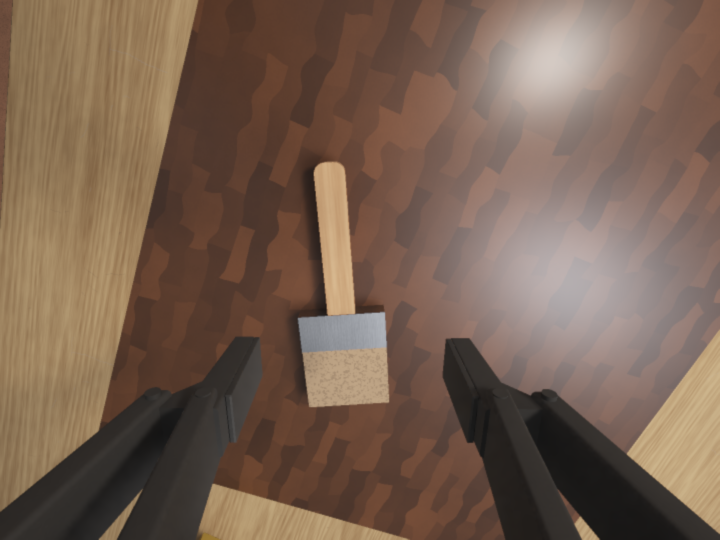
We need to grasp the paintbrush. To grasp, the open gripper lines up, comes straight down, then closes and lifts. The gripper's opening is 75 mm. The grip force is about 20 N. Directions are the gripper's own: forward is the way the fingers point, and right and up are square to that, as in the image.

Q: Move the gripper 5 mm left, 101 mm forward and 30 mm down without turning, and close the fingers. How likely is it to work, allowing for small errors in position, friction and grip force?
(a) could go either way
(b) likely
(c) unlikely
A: b
